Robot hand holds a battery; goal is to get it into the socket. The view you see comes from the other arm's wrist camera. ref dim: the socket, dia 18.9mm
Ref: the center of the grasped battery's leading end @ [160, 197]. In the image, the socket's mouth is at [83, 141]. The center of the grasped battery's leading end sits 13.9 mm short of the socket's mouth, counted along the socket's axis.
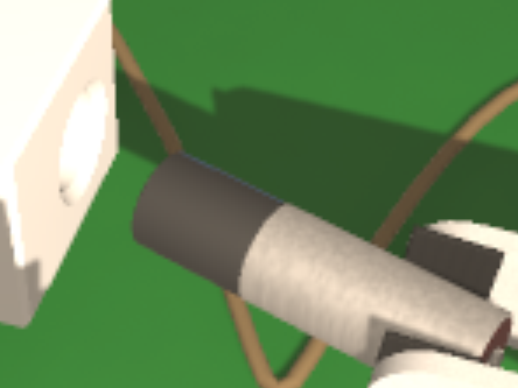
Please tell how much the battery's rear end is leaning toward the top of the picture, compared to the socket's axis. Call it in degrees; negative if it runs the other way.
-13

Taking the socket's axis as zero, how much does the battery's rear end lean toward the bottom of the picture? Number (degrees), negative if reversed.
13

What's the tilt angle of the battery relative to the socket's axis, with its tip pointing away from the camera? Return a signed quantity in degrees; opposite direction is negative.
12

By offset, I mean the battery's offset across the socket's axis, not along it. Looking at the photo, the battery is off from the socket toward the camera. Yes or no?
No
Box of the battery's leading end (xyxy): [130, 150, 189, 243]
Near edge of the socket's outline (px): [67, 137]
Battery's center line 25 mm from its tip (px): [278, 257]
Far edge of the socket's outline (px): [97, 145]
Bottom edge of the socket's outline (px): [70, 194]
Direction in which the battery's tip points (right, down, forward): [-0.83, -0.38, 0.40]
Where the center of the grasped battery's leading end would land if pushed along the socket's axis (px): [87, 180]
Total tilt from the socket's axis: 17 degrees
